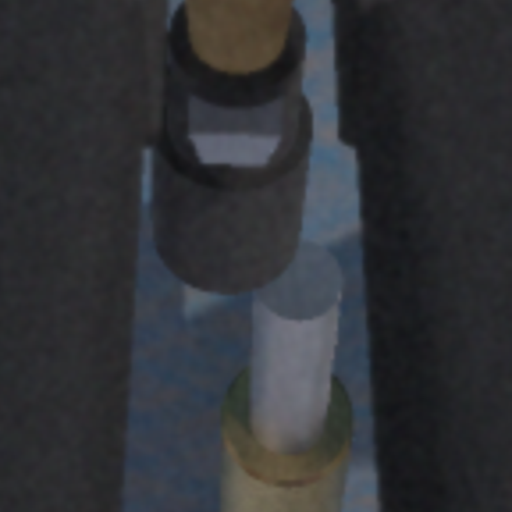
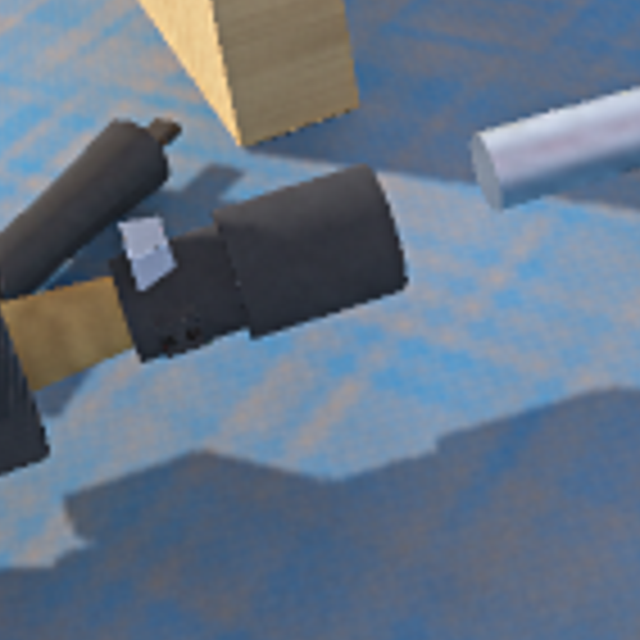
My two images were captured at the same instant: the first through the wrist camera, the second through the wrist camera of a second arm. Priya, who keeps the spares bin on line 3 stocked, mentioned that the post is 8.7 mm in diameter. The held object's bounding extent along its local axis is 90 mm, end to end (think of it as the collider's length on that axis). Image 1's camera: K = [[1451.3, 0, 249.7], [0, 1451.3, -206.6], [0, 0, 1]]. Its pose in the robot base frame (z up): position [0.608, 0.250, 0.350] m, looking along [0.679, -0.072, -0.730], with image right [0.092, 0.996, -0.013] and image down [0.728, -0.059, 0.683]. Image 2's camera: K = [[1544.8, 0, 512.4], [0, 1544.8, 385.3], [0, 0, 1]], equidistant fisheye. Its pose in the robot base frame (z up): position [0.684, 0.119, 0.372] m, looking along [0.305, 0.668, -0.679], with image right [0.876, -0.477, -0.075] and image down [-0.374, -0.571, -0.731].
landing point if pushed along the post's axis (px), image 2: (509,188)
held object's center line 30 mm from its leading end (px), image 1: (238,12)
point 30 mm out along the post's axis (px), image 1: (312,99)
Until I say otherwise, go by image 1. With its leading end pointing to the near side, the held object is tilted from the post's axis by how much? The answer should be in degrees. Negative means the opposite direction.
1.8
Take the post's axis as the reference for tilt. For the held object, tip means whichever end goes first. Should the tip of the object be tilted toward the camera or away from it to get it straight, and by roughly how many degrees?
Away from the camera, 1.8°
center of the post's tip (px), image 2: (485,172)
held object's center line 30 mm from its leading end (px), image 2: (98,319)
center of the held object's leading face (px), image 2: (385,226)
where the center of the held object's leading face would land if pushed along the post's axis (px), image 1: (225,300)
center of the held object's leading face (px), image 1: (226,228)
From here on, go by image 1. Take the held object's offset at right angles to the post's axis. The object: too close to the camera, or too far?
Too close
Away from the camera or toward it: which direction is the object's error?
Toward the camera.
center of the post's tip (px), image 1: (298,279)
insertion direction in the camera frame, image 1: [-0.02, 0.73, 0.68]
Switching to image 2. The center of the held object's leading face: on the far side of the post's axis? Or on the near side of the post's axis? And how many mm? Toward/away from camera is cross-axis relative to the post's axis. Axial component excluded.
near side, 7.1 mm
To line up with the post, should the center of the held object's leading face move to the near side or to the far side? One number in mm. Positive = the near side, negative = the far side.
-7.1
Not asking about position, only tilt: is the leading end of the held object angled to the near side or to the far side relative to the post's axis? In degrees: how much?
near side, 2.1 deg
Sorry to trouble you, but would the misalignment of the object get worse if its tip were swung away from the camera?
No
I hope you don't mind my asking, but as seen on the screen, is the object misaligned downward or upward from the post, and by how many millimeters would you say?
Downward, 2.3 mm
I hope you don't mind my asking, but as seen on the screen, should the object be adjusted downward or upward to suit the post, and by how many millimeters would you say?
Upward, 2.3 mm
